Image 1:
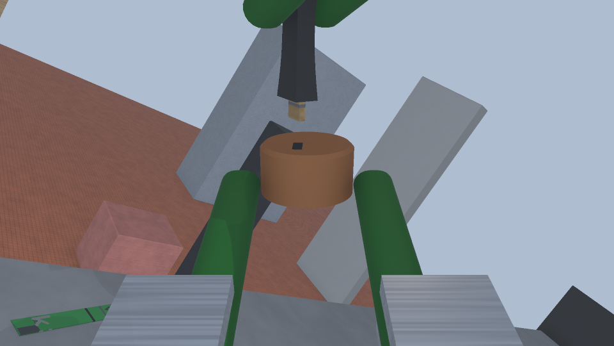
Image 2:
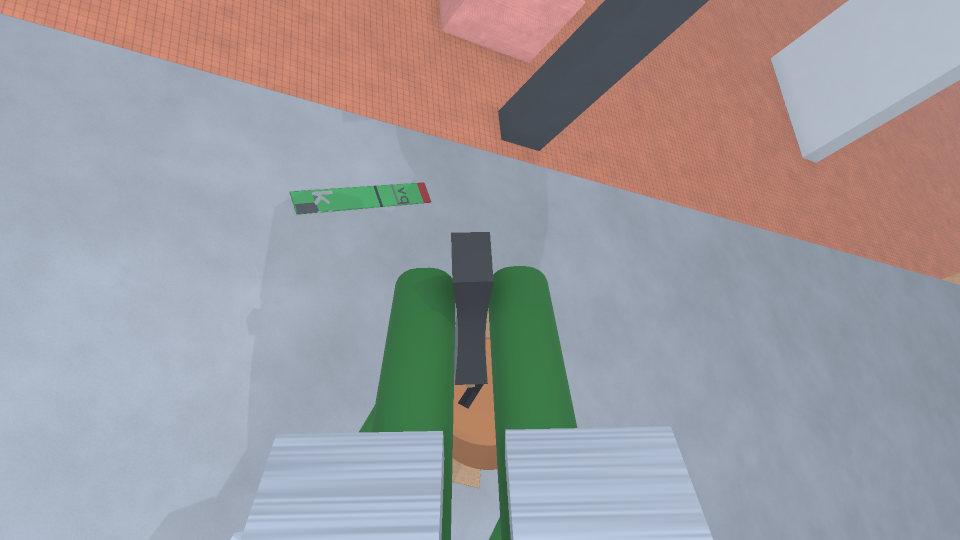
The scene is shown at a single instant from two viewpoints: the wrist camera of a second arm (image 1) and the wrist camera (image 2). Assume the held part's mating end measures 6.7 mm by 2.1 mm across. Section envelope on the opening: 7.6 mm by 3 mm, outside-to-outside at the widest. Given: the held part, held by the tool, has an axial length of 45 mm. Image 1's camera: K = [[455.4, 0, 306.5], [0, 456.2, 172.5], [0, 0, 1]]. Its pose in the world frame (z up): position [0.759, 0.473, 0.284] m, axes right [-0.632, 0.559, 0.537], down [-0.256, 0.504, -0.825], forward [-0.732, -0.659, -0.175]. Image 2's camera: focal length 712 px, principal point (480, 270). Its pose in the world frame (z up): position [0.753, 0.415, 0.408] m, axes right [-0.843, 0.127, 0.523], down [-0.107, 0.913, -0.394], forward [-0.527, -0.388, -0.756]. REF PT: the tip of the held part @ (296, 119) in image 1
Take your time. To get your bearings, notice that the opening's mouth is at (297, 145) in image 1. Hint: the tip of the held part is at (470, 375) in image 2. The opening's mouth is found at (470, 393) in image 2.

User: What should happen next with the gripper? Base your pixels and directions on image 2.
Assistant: Turn the held part 32° clockwise, as seen from its back end. Then slide it straight in.
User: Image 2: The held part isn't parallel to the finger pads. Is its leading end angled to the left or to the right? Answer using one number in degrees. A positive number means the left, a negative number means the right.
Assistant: +1
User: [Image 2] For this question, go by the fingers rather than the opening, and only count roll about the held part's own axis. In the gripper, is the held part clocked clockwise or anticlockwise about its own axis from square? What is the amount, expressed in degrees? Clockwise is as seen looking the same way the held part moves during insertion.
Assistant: anticlockwise, 2°
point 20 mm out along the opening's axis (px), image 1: (297, 79)
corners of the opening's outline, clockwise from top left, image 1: (293, 142), (302, 142), (302, 149), (291, 149)
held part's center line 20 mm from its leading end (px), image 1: (297, 50)
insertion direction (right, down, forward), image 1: [0.00, 0.94, 0.34]
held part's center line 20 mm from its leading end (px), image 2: (470, 329)
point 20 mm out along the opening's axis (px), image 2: (469, 350)
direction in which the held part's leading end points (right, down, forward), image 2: [-0.02, 0.60, 0.80]
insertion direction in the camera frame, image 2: [0.00, 0.61, 0.79]
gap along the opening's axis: 0.83 cm
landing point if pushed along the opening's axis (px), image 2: (470, 391)
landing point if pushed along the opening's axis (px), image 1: (296, 145)
